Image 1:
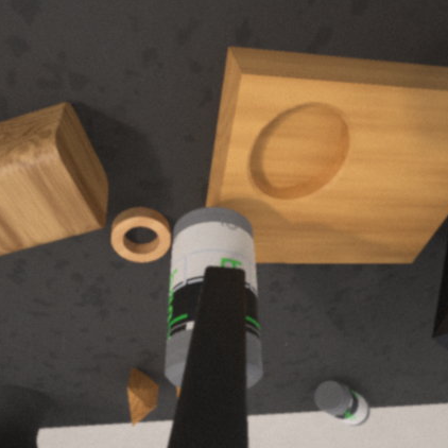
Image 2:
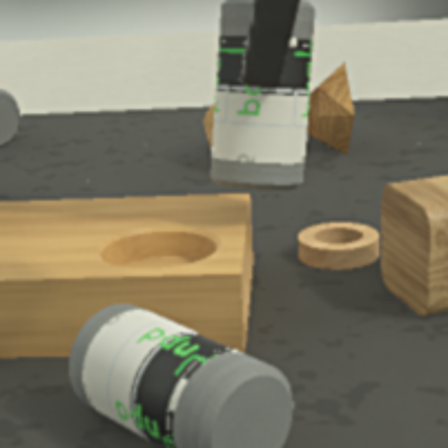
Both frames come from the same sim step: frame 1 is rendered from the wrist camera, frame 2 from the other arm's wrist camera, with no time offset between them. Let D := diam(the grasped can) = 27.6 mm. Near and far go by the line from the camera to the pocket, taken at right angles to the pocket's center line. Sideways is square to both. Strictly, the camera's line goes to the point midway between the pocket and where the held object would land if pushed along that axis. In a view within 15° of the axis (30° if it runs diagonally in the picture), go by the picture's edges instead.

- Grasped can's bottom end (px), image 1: (213, 230)
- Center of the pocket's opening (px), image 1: (300, 159)
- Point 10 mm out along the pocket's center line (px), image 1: (308, 175)
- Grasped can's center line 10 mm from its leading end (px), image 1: (213, 253)
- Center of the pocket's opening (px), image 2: (158, 246)
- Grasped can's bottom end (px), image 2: (256, 186)
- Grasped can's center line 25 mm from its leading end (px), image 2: (261, 101)
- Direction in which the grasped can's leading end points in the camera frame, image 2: [-0.05, 0.98, 0.20]
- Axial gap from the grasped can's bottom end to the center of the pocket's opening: 10.1 mm
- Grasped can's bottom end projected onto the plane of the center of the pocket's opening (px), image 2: (257, 218)
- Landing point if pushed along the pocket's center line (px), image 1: (209, 212)
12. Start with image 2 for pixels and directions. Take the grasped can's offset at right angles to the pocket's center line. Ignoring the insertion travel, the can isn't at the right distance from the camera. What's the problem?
It's too far from the camera.
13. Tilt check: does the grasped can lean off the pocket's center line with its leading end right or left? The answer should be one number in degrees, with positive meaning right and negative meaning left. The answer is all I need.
-6.6
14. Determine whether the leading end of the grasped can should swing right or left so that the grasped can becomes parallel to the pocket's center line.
Right
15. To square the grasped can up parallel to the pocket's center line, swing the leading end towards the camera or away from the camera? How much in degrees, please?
Away, 11.5 degrees
